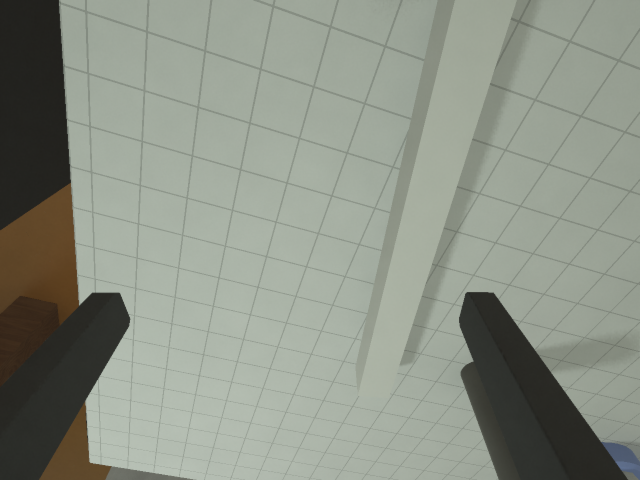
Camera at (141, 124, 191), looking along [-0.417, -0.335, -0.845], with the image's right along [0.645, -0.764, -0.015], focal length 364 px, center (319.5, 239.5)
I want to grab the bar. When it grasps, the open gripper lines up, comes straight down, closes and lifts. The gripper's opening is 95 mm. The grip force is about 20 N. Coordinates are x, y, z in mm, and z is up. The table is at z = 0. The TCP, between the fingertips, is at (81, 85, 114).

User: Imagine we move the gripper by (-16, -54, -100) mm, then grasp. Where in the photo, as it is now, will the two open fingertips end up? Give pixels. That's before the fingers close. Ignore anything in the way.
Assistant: (281, 249) and (444, 249)

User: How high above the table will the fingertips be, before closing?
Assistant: 14 mm

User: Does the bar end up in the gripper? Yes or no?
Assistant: Yes

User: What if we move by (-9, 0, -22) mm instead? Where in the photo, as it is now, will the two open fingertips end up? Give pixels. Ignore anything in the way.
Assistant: (143, 278) and (420, 277)

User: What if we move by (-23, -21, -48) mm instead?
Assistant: (199, 284) and (415, 284)
